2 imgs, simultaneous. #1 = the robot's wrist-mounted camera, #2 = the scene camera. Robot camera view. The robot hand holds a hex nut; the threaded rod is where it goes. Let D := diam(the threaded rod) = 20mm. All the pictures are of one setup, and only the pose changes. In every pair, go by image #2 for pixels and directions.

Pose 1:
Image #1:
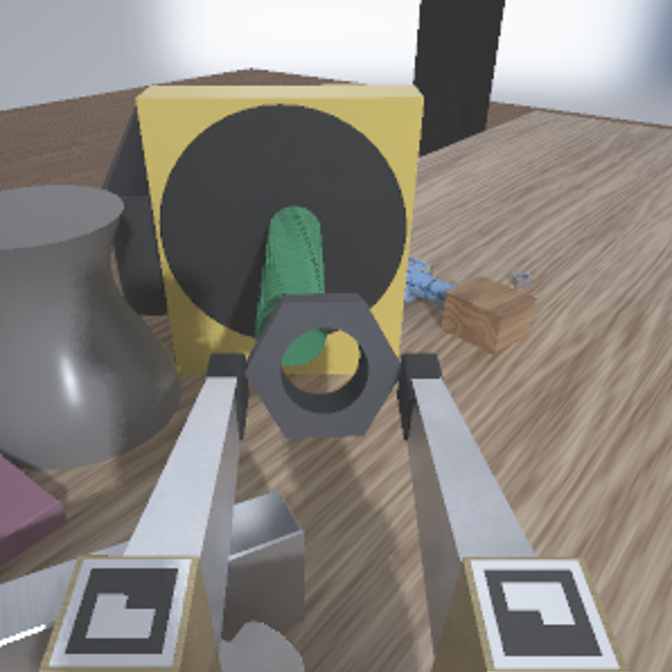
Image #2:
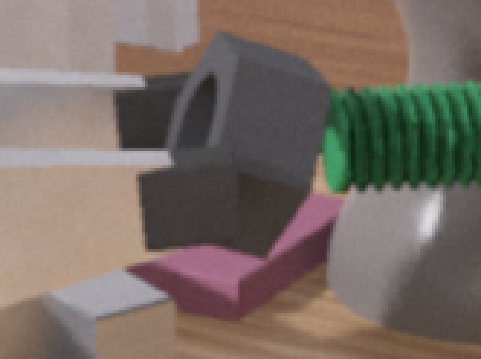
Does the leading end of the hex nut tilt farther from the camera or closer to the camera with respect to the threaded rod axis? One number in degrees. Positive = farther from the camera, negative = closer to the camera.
9

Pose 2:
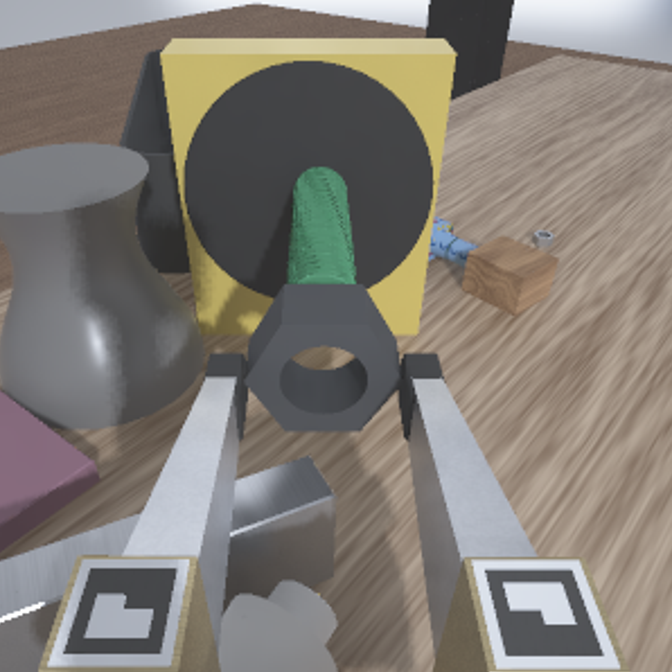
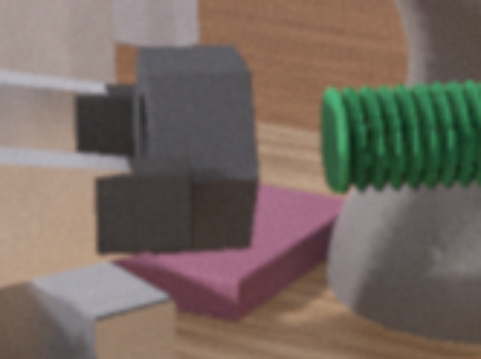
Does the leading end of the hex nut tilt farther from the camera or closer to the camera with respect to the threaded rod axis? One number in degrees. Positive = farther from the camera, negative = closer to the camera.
0

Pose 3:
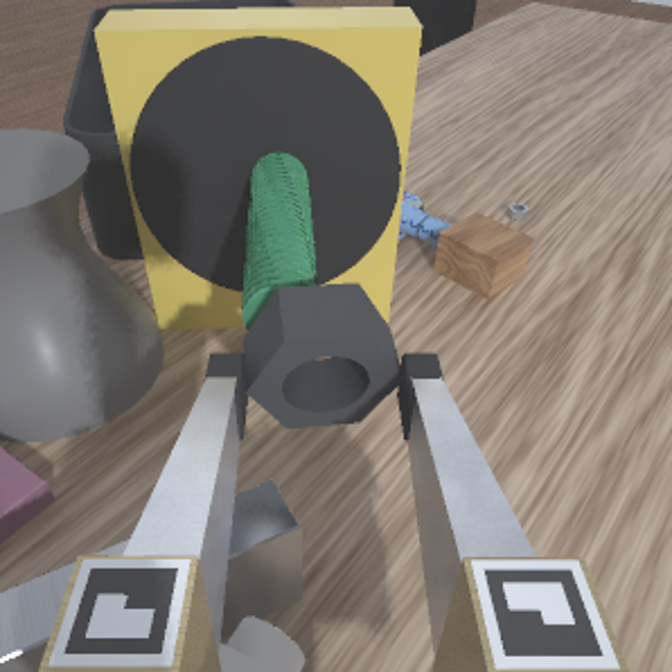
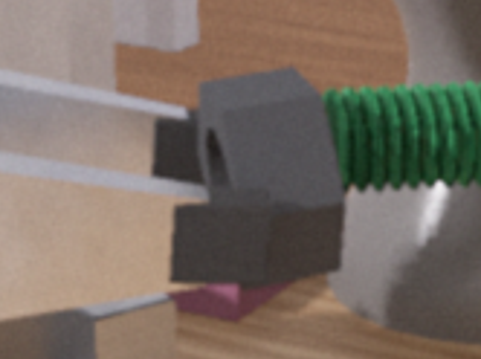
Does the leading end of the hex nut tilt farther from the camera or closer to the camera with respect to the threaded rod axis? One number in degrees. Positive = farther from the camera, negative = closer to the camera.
2
